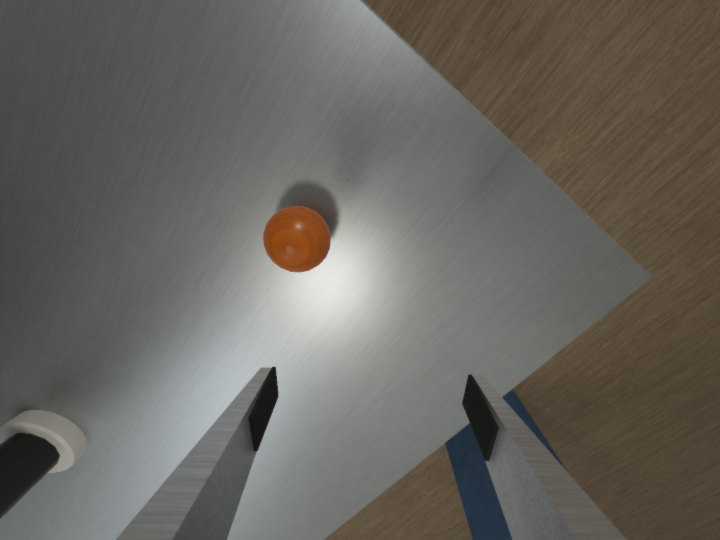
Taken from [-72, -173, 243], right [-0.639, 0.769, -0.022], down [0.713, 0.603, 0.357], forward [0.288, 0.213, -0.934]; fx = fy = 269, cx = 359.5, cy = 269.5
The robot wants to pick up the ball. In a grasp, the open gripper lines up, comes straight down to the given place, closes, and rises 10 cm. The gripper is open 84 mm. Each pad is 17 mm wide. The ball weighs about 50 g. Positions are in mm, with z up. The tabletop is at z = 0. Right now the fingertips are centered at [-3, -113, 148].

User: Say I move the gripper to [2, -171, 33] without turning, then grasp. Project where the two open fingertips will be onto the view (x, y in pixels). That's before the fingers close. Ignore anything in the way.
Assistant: [257, 242] and [361, 246]

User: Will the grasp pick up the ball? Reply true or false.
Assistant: true
